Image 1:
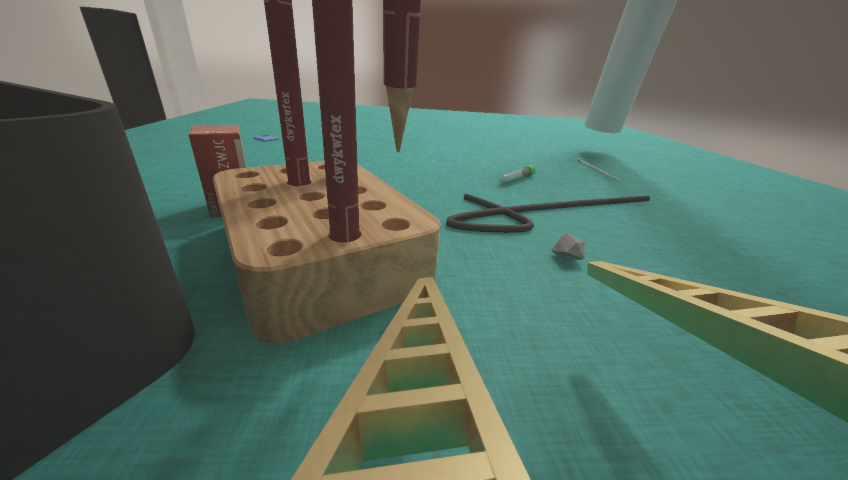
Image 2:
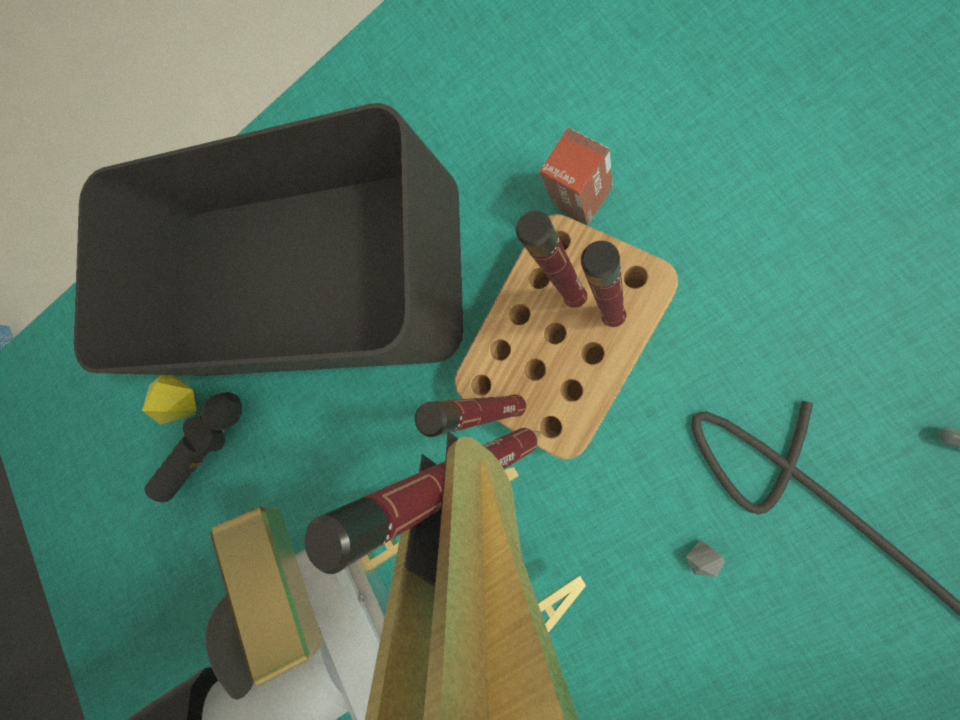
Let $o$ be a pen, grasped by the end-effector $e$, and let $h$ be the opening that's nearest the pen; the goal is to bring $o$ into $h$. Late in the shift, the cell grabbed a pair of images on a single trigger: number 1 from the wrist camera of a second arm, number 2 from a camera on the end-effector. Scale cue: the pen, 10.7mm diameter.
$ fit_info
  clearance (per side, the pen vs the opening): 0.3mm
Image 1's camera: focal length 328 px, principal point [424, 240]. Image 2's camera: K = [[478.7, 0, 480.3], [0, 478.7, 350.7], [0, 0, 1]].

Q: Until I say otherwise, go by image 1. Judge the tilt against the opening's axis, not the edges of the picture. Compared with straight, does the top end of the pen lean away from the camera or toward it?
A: toward
